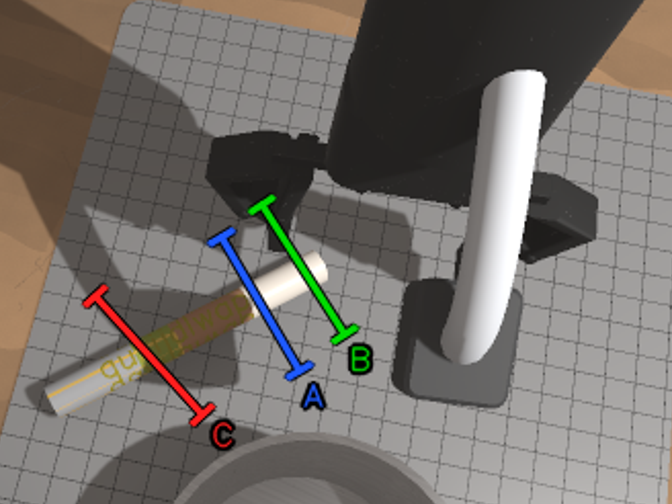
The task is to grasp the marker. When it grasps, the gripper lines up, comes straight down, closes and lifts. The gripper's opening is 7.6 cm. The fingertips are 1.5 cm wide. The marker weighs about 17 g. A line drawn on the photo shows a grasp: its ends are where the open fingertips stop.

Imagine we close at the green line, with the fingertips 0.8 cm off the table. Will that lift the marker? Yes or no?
Yes
